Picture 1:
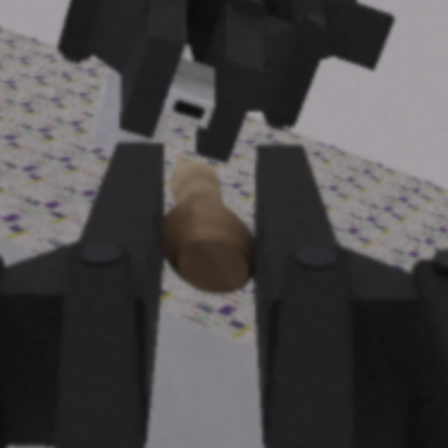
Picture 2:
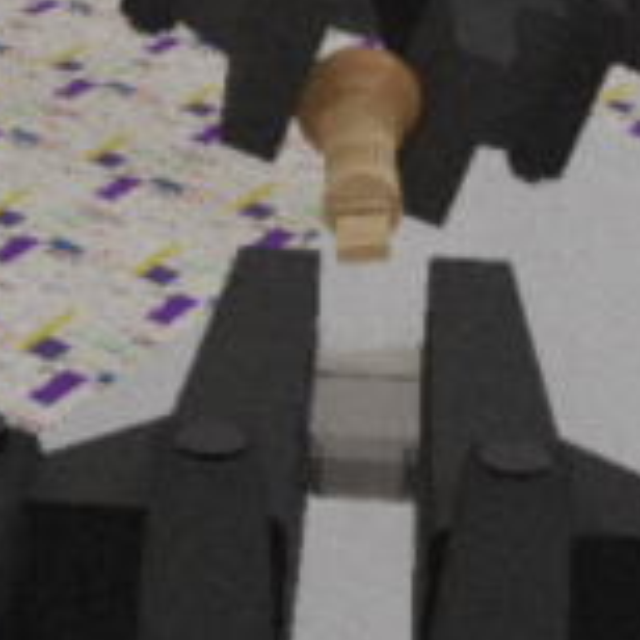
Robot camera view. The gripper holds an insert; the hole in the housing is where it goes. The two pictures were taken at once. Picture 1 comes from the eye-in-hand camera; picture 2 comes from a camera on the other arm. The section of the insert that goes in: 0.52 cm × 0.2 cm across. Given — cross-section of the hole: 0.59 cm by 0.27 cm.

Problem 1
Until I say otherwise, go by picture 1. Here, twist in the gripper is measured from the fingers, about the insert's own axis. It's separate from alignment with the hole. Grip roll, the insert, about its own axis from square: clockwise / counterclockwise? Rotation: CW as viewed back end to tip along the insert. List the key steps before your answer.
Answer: Across its tip, its midline runs from x=177, y=160 to x=204, y=172
Square in the fingers, that would run from x=175, y=166 to x=206, y=166
So it's rolled about 26° clockwise
=> Clockwise
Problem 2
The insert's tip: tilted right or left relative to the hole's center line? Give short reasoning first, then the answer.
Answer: Tip at x=191, y=166
30 mm back along its center line: x=204, y=226
If it were straight, that would be at x=188, y=242
The difference has a component of 15.7 px right
At about 6.92 px/mm, that's 15.7 / 6.92 = 2.3 mm
Its back end leans asin(2.3 / 30) = 4° that way, so its tip points left
=> Left
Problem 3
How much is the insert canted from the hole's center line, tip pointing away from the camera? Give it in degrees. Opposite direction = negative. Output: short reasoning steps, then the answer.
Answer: Tip at x=191, y=166
30 mm back along its center line: x=204, y=226
If it were straight, that would be at x=188, y=242
The difference has a component of 15.9 px toward the camera
At about 6.28 px/mm, that's 15.9 / 6.28 = 2.5 mm
Its back end leans asin(2.5 / 30) = 5° that way, so its tip points away from the camera
=> 5
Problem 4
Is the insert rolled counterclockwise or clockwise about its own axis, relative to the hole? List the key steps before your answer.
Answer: Across its tip, its midline runs from x=177, y=160 to x=204, y=172
Matched to the hole, that would run from x=176, y=162 to x=205, y=171
So it's rolled about 8° clockwise
=> Clockwise
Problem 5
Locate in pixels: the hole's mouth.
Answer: x=189, y=109
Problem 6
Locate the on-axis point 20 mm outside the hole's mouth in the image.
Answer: x=187, y=147
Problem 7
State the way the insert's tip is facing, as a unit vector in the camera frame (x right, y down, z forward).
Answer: [-0.04, -0.30, 0.95]
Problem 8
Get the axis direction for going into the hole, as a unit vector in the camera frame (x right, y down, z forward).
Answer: [0.04, -0.38, 0.92]
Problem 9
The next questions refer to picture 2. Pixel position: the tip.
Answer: x=363, y=254
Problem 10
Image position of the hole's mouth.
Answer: x=369, y=349
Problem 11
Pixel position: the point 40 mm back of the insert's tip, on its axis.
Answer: x=357, y=96
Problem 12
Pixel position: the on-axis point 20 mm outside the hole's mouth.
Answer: x=374, y=265
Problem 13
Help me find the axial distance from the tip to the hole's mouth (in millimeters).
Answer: 25.5 mm
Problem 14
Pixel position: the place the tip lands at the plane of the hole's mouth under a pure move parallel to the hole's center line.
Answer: x=355, y=359
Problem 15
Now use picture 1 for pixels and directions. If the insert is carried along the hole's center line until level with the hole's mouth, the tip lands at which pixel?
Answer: x=193, y=116
